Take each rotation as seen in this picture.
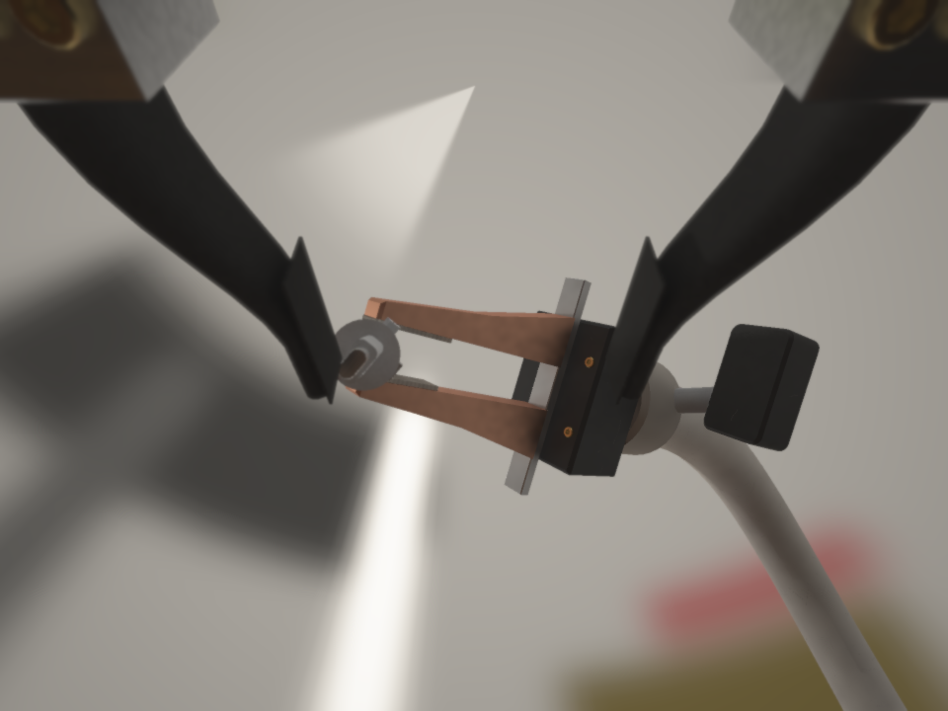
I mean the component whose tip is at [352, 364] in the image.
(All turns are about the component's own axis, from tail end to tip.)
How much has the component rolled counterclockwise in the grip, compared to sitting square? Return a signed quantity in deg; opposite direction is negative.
-24
